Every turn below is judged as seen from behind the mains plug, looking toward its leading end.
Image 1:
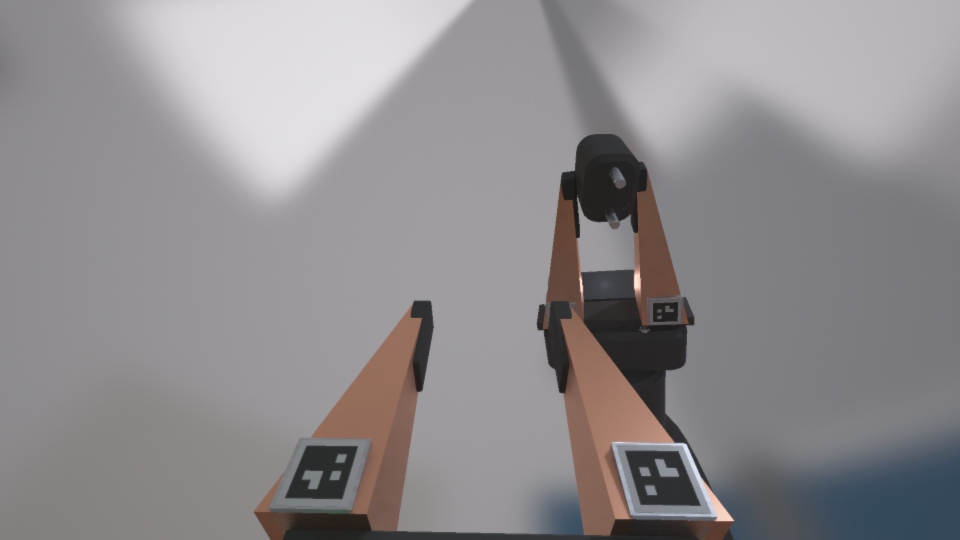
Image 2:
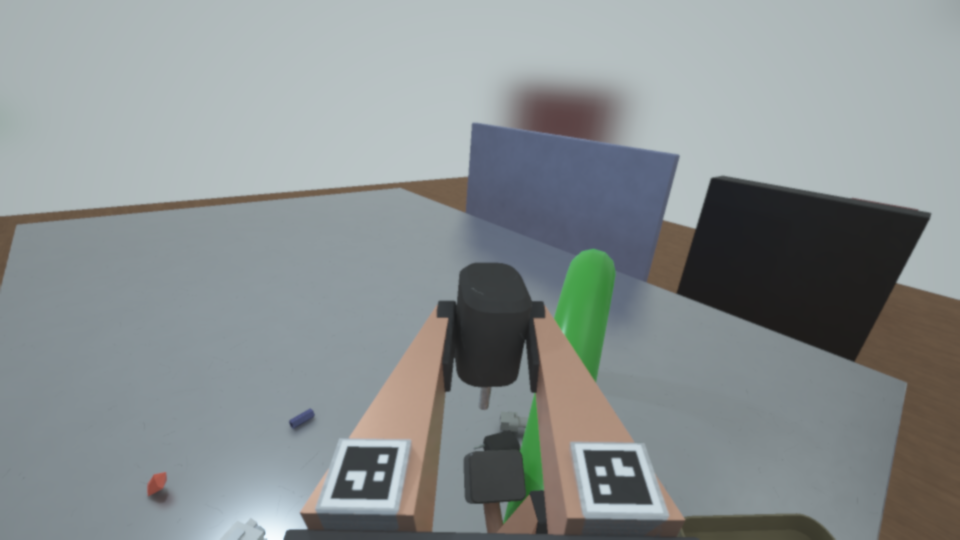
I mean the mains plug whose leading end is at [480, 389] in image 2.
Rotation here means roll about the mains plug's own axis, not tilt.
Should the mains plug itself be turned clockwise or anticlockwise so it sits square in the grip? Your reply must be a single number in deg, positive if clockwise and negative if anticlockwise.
9
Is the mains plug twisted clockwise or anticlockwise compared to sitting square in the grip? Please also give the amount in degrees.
9° anticlockwise
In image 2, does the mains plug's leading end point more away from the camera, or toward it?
away
